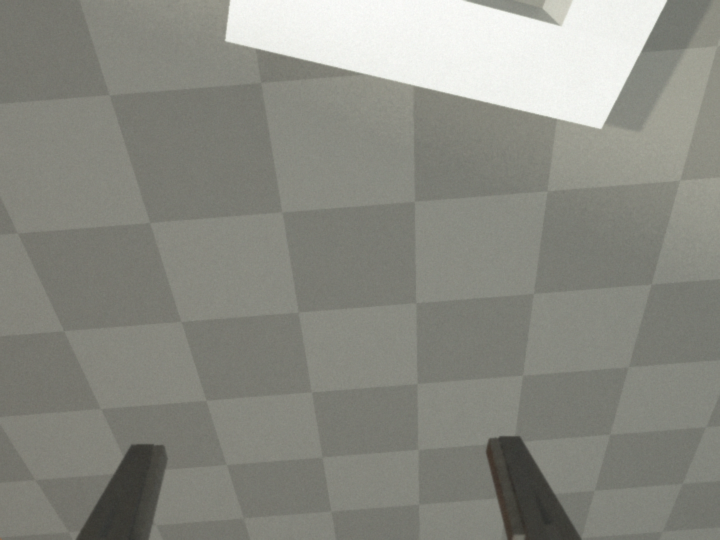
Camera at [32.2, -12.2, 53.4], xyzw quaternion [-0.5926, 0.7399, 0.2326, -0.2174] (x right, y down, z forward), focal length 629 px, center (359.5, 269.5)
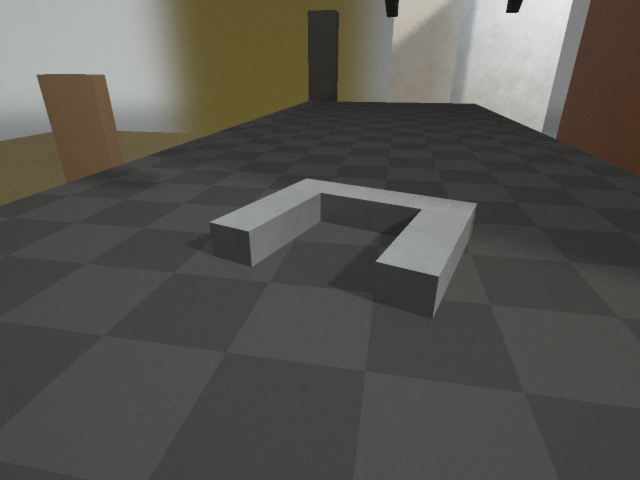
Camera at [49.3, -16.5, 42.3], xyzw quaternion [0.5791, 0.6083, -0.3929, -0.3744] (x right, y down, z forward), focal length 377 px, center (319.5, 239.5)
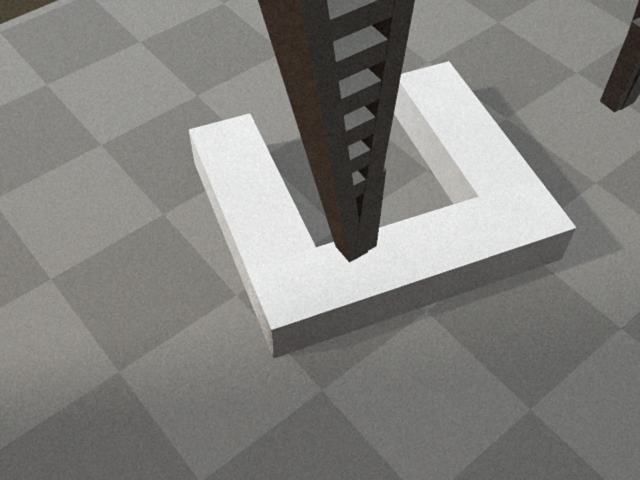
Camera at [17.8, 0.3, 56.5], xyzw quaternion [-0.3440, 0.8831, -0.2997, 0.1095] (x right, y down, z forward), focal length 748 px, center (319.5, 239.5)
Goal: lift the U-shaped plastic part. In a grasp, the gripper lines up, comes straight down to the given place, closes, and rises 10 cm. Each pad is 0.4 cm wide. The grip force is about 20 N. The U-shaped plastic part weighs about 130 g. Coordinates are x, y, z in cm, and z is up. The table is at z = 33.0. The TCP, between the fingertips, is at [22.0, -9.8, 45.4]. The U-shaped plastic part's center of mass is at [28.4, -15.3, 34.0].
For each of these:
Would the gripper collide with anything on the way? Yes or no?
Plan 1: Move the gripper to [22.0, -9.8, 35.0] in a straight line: No
